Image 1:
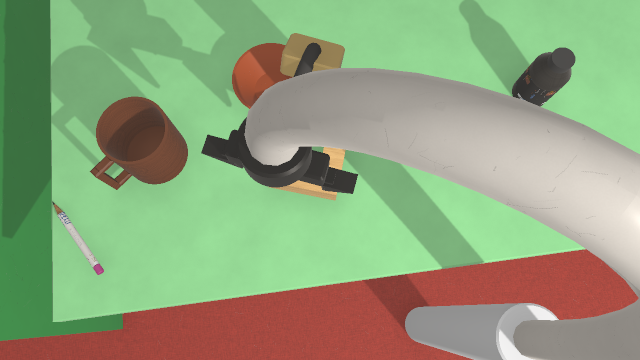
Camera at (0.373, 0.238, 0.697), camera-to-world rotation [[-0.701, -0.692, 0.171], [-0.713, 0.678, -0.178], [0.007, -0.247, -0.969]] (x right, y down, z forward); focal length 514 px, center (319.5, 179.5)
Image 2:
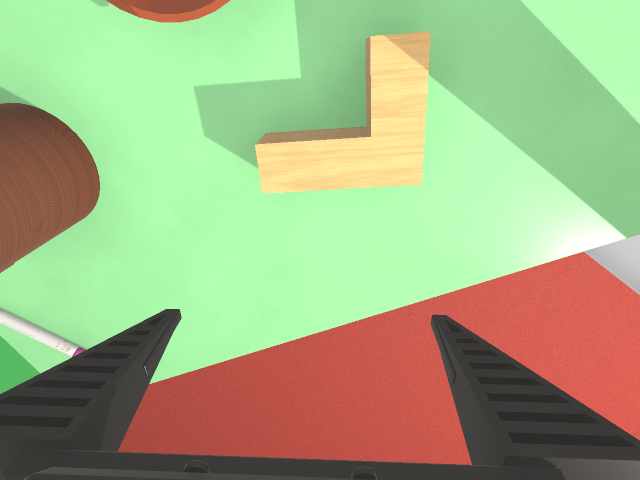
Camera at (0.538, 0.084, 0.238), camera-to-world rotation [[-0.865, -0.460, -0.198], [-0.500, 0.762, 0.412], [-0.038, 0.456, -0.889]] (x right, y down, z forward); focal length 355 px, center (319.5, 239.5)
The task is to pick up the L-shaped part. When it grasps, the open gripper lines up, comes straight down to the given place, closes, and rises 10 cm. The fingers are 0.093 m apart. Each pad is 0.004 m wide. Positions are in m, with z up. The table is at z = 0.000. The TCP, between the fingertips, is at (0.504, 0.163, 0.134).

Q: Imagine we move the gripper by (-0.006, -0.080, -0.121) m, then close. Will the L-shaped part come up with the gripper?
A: Yes.

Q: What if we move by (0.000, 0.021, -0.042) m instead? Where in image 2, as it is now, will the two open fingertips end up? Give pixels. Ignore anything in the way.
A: (199, 288) and (384, 292)

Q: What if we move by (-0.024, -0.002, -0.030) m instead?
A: (257, 291) and (460, 295)

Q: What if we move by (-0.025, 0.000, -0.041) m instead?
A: (260, 280) and (452, 284)

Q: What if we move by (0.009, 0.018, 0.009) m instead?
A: (132, 353) and (385, 359)

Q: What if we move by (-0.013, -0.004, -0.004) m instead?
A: (219, 315) and (462, 321)

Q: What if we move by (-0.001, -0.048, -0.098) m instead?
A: (277, 146) and (443, 147)

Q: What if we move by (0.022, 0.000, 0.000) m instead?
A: (124, 288) and (381, 293)
